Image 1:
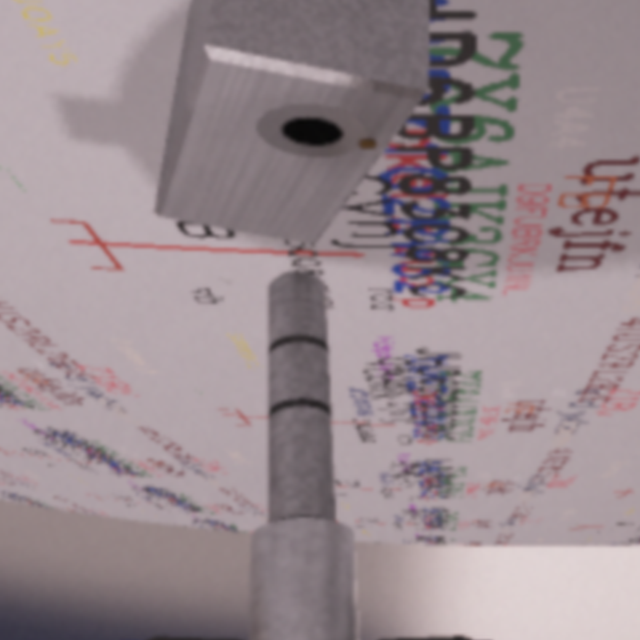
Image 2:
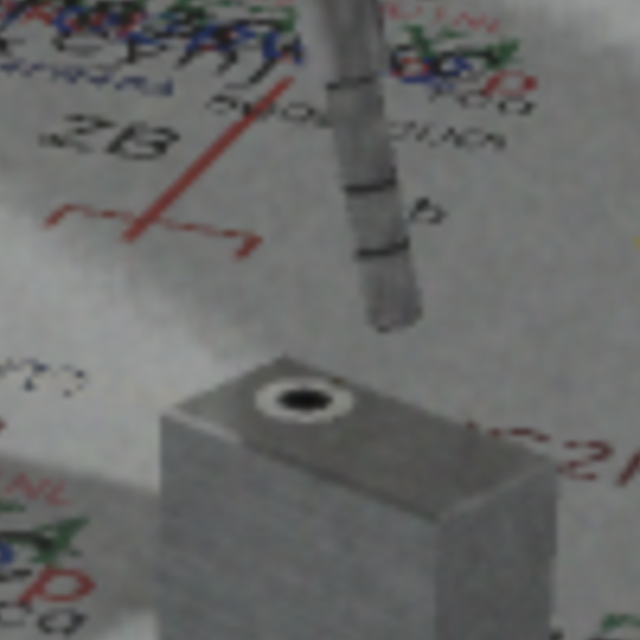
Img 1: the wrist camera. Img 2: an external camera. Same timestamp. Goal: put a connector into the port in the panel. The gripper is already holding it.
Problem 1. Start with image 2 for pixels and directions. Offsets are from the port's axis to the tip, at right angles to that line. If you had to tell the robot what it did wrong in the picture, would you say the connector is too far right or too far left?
I'd say it's too far right.

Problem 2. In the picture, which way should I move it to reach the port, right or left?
left

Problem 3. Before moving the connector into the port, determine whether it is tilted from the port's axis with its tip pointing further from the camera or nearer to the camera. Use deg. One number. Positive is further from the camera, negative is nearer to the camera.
-13

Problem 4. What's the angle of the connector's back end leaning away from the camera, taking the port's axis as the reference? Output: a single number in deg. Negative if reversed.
+13

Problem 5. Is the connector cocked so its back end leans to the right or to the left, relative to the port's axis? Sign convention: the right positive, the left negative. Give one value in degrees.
-12

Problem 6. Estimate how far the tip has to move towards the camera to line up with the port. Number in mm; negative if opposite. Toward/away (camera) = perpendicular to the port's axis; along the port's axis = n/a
-6

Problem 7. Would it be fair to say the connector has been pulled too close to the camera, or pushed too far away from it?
pulled

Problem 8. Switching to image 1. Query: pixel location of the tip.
(296, 282)

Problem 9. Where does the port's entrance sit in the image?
(312, 131)

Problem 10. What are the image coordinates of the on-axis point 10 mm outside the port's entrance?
(303, 219)

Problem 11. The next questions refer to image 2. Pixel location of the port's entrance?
(304, 400)

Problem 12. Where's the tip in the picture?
(396, 326)

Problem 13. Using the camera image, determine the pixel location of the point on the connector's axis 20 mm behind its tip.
(365, 159)

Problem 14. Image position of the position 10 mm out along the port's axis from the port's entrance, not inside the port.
(306, 323)

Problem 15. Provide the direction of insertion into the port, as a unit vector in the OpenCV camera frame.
[0.00, 0.89, 0.45]

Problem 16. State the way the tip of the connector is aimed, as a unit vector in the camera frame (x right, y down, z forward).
[0.19, 0.96, 0.21]

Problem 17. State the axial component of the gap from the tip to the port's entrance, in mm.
12 mm

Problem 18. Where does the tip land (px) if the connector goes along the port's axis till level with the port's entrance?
(393, 423)

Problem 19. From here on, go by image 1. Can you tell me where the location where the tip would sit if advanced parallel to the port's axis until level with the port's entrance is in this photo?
(306, 180)

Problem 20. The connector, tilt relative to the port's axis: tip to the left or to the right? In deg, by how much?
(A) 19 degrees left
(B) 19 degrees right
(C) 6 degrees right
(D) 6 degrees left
D

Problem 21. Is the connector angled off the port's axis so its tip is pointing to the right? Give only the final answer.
No
